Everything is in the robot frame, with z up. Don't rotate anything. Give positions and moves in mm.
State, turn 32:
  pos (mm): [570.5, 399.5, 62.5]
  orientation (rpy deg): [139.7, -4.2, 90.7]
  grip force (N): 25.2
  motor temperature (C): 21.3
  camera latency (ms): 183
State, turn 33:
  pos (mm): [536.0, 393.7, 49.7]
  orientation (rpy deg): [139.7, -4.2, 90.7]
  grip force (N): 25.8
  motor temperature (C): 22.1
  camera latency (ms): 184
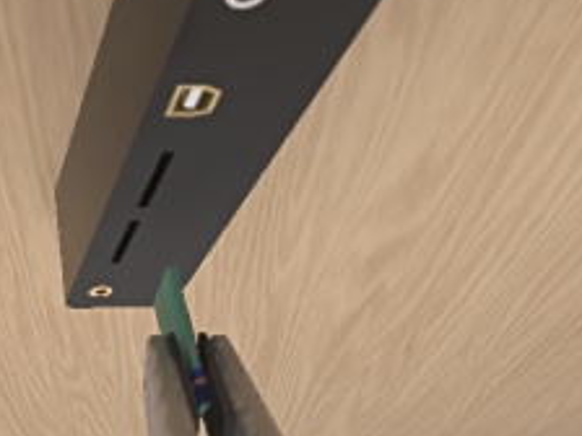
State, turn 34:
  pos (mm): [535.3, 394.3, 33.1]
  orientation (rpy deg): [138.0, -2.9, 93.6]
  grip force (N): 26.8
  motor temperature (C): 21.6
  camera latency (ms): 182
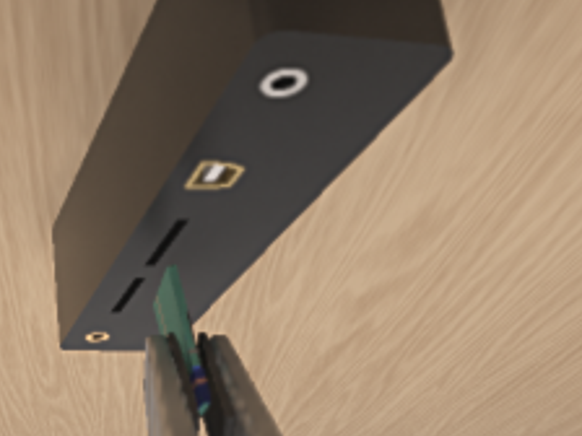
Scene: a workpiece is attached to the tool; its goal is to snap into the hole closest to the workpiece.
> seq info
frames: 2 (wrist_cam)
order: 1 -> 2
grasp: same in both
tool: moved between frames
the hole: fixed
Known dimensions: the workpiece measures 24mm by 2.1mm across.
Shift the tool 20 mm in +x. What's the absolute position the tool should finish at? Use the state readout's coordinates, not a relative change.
[555.3, 394.3, 33.1]
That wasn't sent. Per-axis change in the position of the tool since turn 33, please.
[-0.7, 0.6, -16.6]
